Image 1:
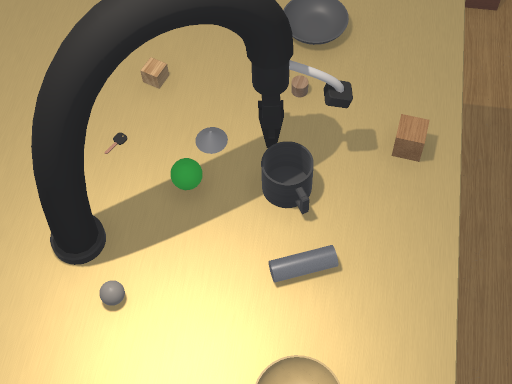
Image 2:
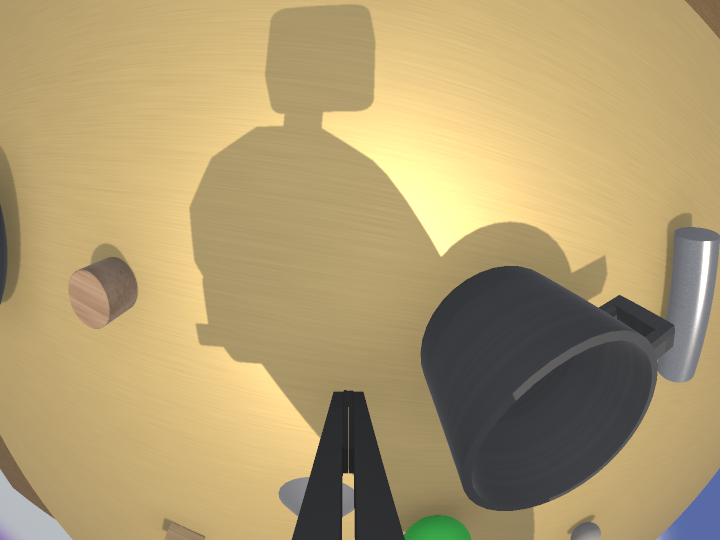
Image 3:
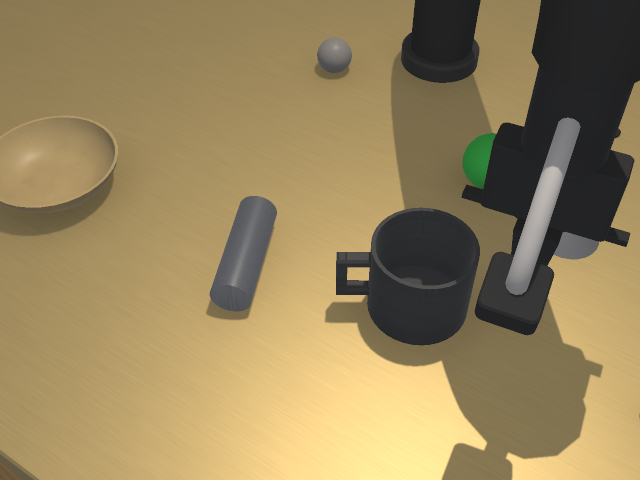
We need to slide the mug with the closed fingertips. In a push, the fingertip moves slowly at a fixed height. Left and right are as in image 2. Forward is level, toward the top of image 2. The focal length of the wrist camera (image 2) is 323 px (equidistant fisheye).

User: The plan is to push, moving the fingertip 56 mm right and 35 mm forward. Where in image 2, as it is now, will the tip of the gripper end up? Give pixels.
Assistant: (467, 338)

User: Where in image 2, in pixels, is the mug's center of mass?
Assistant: (534, 369)

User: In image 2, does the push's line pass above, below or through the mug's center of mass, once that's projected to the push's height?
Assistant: Above it

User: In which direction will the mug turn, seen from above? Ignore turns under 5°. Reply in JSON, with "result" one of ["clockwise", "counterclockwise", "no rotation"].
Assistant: {"result": "clockwise"}

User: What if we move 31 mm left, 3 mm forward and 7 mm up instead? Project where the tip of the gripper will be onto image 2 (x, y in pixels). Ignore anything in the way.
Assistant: (283, 405)

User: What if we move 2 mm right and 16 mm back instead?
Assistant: (352, 425)
